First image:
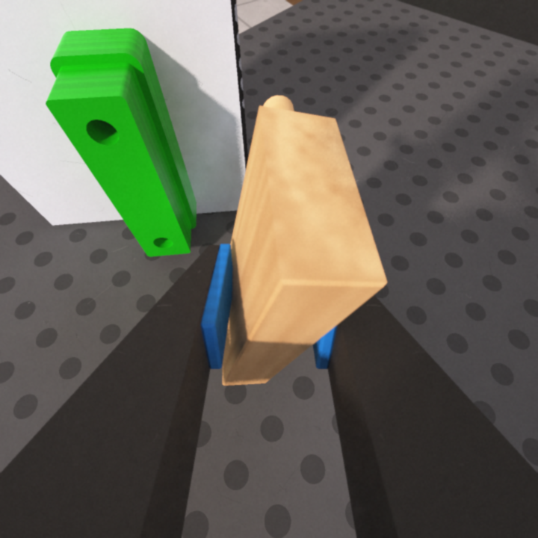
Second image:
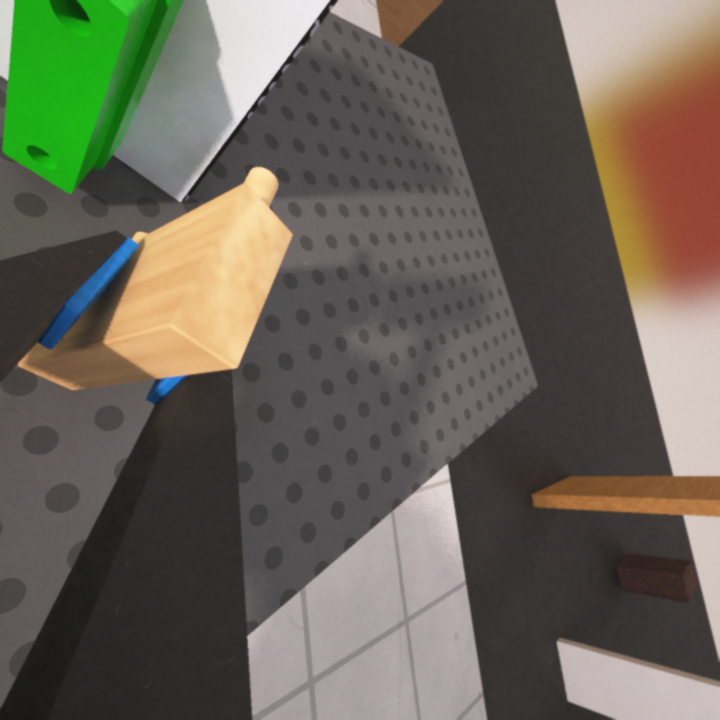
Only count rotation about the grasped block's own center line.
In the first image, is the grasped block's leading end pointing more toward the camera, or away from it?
away
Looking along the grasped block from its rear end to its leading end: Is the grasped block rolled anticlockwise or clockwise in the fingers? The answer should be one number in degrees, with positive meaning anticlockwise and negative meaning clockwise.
-13
